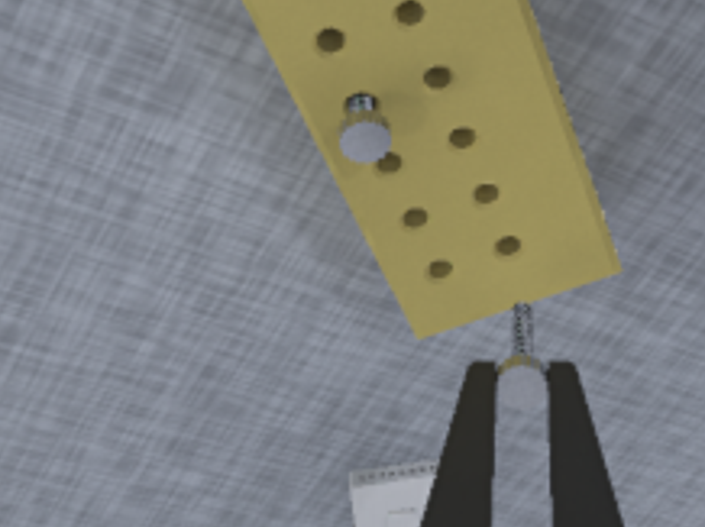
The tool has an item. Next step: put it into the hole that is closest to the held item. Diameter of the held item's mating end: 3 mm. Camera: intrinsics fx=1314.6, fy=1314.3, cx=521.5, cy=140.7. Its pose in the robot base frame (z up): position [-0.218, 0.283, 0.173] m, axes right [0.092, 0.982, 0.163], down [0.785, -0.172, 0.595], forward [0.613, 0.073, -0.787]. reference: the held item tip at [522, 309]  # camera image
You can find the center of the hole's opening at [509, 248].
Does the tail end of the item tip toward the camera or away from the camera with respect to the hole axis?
toward
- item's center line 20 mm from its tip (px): [522, 382]
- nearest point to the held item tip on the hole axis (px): [521, 300]
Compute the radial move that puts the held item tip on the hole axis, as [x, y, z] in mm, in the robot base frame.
[-1.9, 0.1, 0.0]
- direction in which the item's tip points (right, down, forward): [0.00, -0.38, 0.92]
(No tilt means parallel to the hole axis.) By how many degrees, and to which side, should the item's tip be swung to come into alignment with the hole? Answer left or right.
7 degrees, left
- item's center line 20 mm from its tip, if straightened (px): [545, 409]
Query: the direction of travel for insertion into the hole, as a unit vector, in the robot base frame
[0.00, 0.00, -1.00]
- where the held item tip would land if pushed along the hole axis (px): [509, 257]
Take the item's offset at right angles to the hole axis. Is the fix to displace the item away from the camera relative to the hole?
No
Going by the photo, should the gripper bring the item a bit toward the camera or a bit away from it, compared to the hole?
A bit toward the camera, 1.9 mm.
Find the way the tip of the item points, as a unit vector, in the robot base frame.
[0.27, 0.13, -0.95]
